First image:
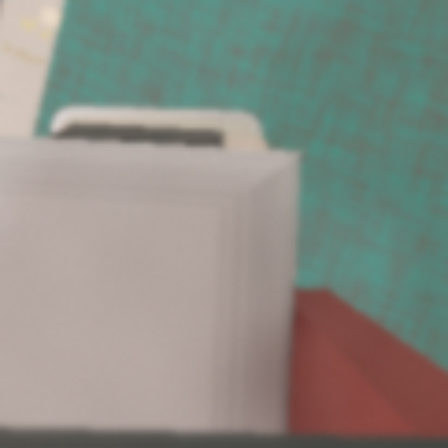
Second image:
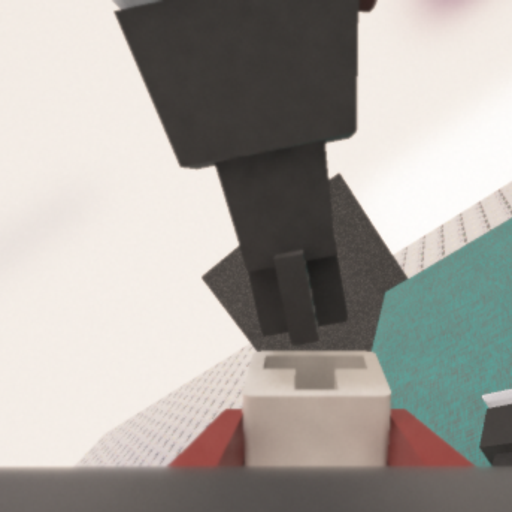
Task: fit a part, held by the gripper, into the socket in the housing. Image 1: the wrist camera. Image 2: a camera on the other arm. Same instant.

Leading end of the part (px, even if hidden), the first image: (146, 198)
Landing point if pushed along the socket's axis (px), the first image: (144, 190)
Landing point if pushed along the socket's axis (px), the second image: (305, 361)
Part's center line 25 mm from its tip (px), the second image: (288, 243)
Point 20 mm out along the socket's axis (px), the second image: (315, 299)
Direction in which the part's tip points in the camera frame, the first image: [0.25, -0.09, 0.96]
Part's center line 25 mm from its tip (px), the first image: (120, 224)
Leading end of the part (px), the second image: (305, 332)
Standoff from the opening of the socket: 8.8 mm
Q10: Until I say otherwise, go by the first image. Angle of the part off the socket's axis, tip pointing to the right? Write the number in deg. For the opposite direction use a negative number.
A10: 11
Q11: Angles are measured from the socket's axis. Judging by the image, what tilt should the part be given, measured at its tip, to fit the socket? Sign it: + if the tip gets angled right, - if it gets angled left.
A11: -11°
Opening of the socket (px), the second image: (315, 371)
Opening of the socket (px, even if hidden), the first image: (158, 235)
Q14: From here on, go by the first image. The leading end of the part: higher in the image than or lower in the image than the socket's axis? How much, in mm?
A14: 8.2 mm higher
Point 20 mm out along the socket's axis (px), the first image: (163, 260)
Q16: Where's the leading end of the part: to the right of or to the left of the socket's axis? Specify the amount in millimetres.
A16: 2.6 mm left
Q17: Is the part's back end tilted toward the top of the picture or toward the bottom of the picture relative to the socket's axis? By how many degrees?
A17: 1° up
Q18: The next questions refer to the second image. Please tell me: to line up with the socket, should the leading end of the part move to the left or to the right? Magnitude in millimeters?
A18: 2.8 mm right
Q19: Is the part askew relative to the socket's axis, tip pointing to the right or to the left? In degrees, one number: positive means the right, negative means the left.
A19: 11
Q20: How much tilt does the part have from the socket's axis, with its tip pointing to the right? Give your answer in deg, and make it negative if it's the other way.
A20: 11
